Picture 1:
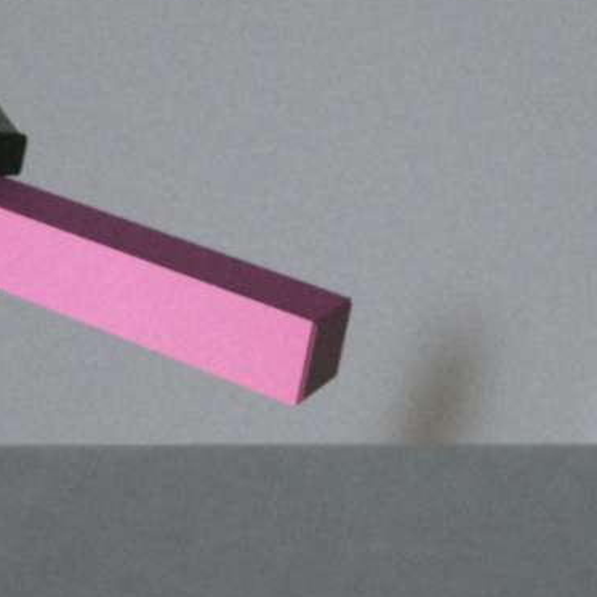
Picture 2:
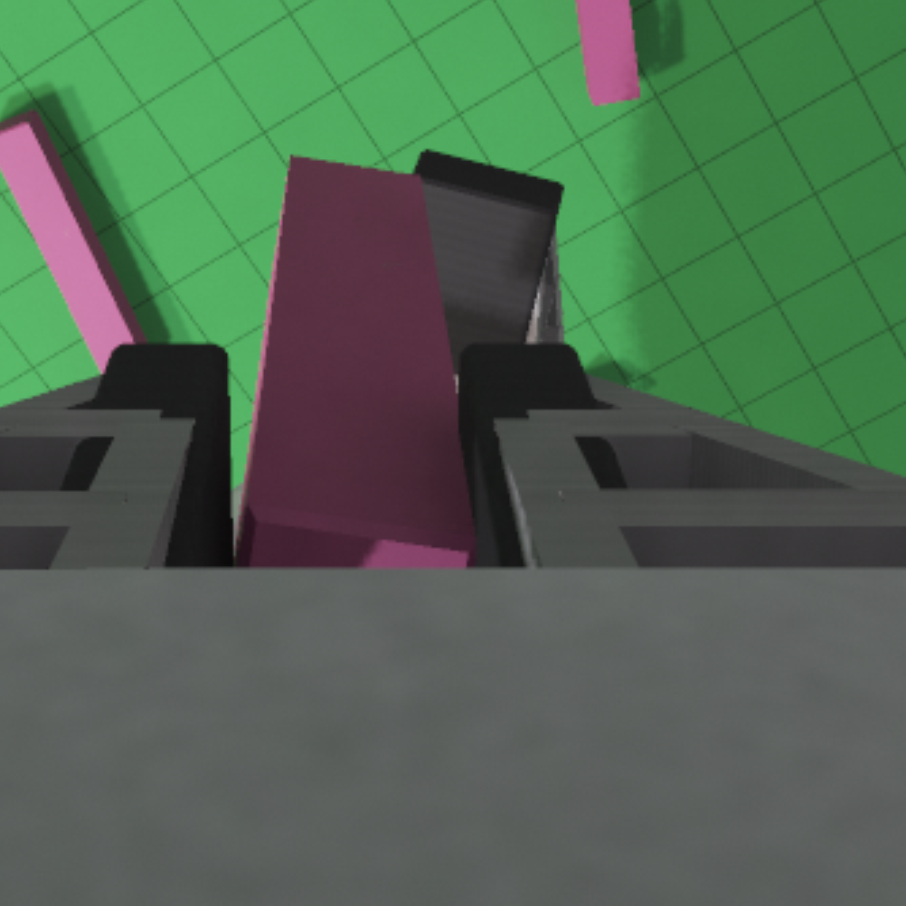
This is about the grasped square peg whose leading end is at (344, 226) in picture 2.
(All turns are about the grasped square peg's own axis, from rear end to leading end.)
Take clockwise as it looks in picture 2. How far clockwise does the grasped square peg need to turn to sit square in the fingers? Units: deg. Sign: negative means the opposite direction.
-9
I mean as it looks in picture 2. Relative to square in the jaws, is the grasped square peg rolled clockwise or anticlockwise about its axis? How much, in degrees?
Clockwise, 9 degrees
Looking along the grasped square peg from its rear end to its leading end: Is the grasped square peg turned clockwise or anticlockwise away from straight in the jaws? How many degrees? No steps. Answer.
Clockwise, 9 degrees
